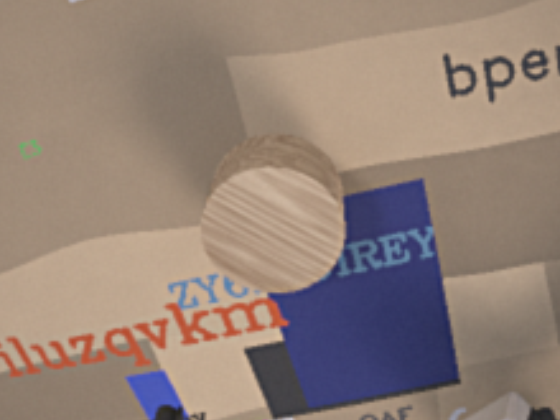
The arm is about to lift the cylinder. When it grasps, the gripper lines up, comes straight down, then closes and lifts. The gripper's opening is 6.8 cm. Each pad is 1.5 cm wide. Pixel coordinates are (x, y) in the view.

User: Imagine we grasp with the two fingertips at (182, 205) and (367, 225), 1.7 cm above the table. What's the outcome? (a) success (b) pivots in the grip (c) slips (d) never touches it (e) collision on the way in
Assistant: a
